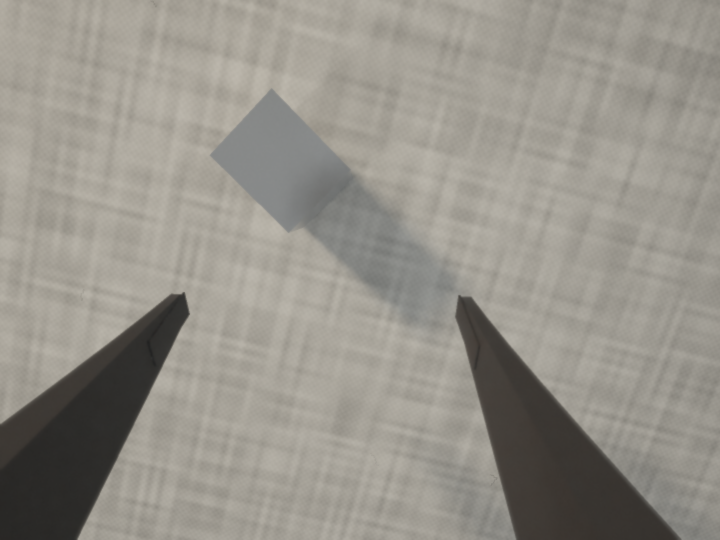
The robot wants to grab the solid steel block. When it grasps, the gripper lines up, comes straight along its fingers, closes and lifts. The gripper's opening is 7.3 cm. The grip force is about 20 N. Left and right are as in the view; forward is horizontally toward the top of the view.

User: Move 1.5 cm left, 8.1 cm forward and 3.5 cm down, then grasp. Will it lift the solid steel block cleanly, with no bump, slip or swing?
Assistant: No

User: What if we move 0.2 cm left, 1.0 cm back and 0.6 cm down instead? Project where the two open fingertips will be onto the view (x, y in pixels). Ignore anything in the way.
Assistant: [193, 332] and [444, 334]

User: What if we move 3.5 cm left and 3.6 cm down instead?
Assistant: [131, 279] and [335, 281]

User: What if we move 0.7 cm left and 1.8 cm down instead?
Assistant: [189, 290] and [421, 292]

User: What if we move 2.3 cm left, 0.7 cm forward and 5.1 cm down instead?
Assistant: [181, 255] and [367, 257]

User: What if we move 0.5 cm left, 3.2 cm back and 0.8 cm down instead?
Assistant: [190, 400] and [431, 402]

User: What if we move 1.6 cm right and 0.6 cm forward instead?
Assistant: [244, 280] and [515, 282]

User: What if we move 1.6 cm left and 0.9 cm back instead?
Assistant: [132, 336] and [398, 339]
